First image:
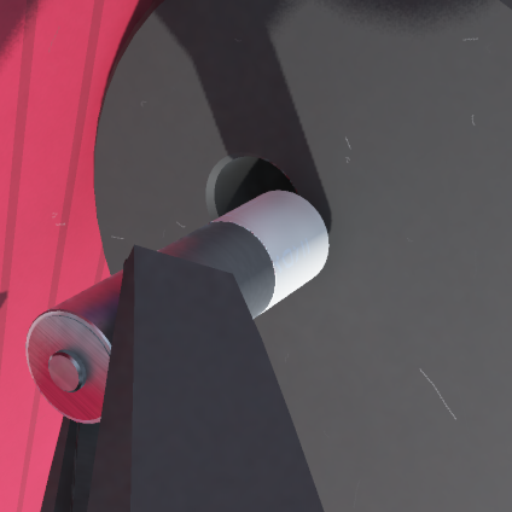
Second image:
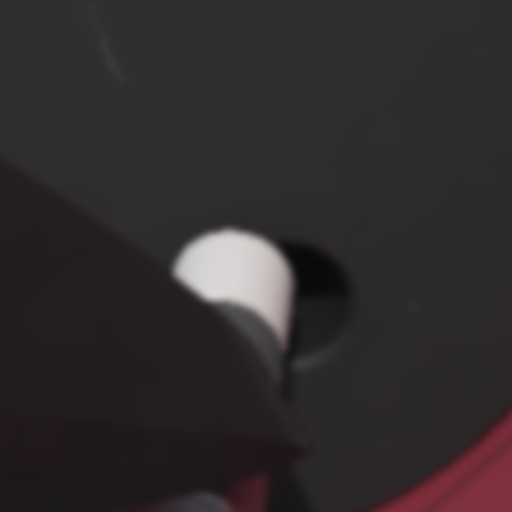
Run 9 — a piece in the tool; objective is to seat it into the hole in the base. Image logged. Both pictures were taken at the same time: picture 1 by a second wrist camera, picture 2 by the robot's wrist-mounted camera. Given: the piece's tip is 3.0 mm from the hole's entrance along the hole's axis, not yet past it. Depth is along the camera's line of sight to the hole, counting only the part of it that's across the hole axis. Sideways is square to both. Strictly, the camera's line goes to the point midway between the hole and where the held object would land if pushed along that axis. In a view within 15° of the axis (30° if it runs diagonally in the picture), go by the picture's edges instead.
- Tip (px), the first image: (285, 237)
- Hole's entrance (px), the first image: (253, 208)
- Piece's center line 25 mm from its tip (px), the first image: (191, 294)
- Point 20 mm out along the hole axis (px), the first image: (173, 260)
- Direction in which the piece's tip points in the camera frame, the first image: [0.59, -0.37, 0.72]
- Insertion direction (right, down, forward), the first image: [0.63, -0.44, 0.65]
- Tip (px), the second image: (232, 285)
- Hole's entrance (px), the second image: (285, 306)
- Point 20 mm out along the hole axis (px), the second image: (289, 386)
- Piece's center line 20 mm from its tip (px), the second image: (214, 375)
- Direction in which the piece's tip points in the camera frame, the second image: [0.11, -0.54, 0.83]
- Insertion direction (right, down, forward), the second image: [0.02, -0.49, 0.87]
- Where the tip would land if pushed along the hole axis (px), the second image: (233, 274)
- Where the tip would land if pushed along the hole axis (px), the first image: (297, 229)
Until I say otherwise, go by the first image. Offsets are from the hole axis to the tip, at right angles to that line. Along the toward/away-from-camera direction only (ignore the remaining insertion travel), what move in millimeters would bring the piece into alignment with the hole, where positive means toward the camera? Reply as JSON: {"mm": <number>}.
{"mm": -4.8}
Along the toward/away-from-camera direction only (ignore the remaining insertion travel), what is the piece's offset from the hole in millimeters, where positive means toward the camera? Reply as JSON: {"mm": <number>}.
{"mm": 4.8}
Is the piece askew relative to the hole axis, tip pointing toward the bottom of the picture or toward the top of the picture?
Down
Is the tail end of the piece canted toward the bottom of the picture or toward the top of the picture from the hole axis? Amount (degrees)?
Up, 2°
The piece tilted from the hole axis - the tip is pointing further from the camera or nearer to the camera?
Further
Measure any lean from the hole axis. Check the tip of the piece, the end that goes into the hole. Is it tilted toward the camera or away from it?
Away from it
